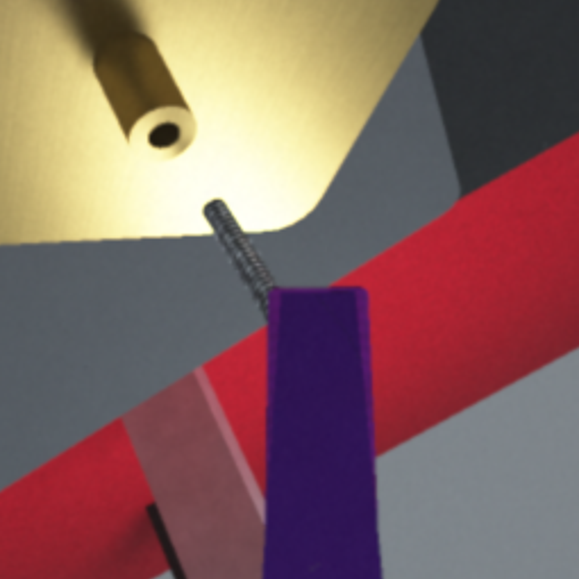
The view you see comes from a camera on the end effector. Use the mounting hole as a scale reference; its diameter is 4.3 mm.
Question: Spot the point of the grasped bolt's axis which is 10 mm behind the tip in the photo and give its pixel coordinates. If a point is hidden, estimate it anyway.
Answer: (242,254)

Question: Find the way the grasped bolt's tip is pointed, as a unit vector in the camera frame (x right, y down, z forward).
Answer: [-0.47, -0.75, 0.47]

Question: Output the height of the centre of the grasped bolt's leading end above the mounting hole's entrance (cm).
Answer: 0.18

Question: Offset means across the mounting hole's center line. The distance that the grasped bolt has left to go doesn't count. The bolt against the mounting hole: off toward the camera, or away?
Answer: away

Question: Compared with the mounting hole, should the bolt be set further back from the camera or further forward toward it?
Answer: Further forward

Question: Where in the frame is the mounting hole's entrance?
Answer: (164,135)

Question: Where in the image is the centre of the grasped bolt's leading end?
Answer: (213,207)

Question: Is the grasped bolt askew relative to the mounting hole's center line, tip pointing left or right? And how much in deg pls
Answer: 3° left

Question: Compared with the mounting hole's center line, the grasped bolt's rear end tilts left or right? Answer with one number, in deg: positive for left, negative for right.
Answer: -3

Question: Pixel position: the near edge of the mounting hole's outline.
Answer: (158,124)

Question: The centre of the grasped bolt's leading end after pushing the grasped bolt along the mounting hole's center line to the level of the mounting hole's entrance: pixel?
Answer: (208,198)

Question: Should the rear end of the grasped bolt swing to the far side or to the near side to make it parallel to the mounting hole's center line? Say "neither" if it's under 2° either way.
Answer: Far side

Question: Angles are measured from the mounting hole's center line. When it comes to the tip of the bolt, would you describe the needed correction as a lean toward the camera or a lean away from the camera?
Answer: Toward

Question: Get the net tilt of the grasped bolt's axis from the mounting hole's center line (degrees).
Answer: 10

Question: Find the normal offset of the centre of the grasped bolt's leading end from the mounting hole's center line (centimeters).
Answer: 1.48
